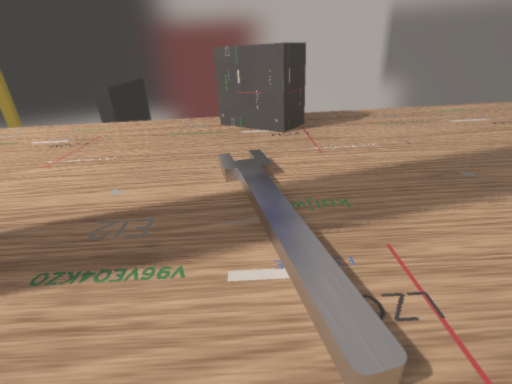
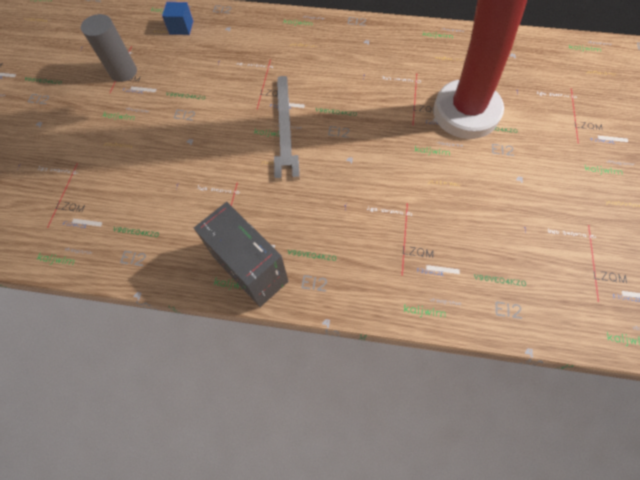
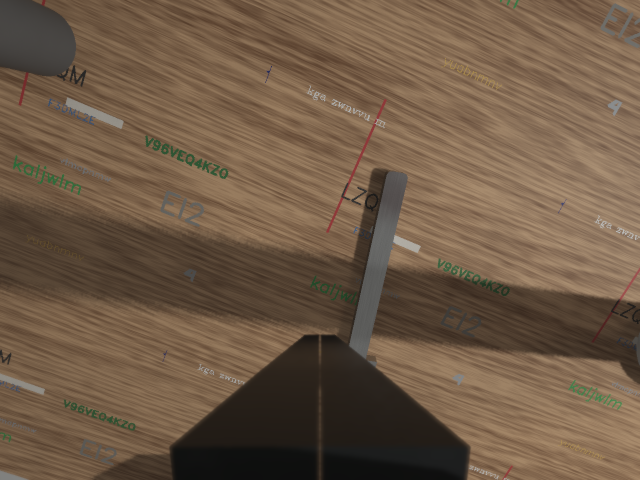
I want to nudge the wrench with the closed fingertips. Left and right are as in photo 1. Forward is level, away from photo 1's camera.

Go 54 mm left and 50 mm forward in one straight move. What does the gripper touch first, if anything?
Nothing
